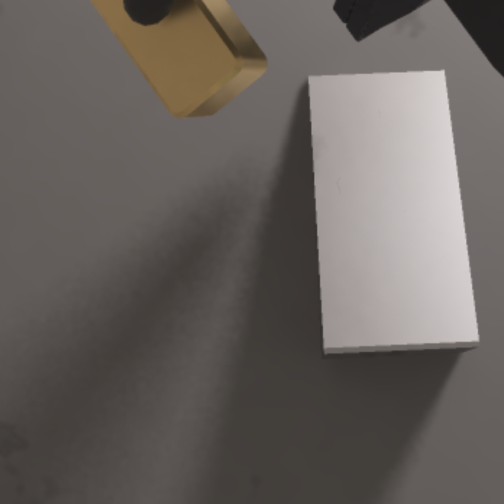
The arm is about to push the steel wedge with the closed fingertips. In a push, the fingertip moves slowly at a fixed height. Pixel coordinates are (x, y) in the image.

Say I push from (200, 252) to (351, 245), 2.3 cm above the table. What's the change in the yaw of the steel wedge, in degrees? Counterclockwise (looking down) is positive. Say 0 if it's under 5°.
0
